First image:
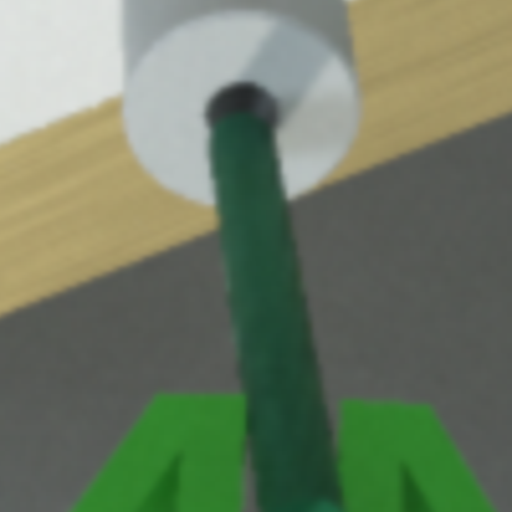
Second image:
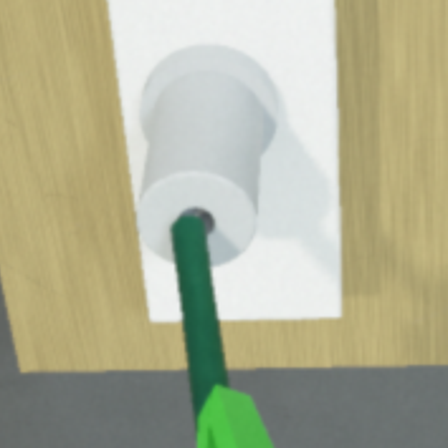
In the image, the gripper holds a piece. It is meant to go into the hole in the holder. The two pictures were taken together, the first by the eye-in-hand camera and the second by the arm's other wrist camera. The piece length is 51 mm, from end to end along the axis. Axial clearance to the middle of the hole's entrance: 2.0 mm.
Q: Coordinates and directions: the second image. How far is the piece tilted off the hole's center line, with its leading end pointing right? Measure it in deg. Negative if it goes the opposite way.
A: -10
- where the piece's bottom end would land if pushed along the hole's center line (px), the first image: (240, 127)
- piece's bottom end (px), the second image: (187, 228)
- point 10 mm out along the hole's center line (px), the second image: (191, 269)
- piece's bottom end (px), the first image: (241, 144)
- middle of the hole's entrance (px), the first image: (242, 114)
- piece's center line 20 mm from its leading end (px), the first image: (263, 276)
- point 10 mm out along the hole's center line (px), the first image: (250, 199)
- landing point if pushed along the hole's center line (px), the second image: (188, 219)
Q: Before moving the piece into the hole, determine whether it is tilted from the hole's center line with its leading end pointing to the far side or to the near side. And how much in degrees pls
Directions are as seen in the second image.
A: 4° to the near side
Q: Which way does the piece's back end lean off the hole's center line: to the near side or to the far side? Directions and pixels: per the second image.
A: far side
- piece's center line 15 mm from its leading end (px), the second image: (198, 306)
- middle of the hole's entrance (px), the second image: (196, 223)
